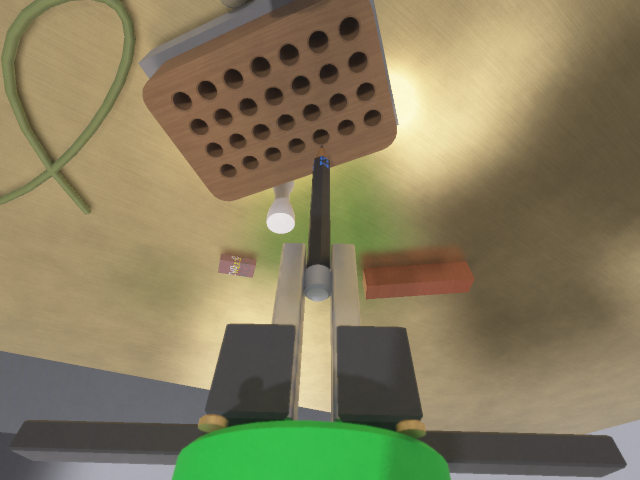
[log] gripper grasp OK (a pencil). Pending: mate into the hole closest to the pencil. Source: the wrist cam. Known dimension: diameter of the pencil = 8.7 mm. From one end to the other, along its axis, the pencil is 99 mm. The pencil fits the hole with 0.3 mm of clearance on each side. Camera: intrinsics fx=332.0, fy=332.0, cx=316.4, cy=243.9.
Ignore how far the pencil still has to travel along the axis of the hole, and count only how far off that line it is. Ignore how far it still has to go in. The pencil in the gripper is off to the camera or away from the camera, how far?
To the camera, 3.1 mm.

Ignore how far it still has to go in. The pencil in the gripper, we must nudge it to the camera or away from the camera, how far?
Away from the camera, 3.1 mm.

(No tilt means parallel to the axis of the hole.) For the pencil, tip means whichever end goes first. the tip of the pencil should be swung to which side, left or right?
left

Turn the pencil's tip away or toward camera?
toward
